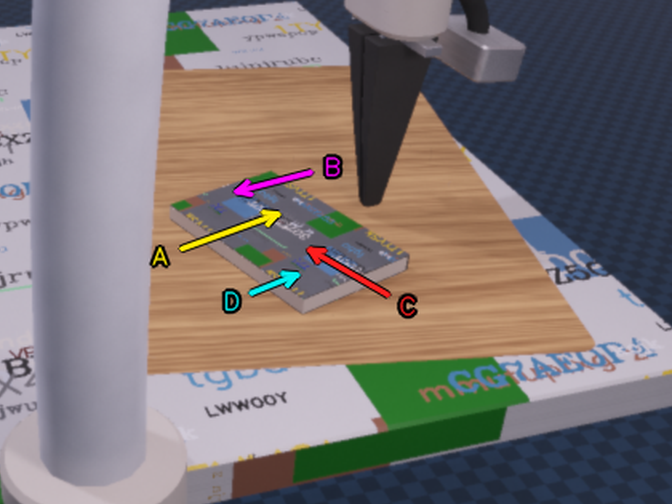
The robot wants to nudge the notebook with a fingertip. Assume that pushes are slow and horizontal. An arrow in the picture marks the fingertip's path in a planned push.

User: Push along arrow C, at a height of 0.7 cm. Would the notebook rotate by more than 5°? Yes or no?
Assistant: No
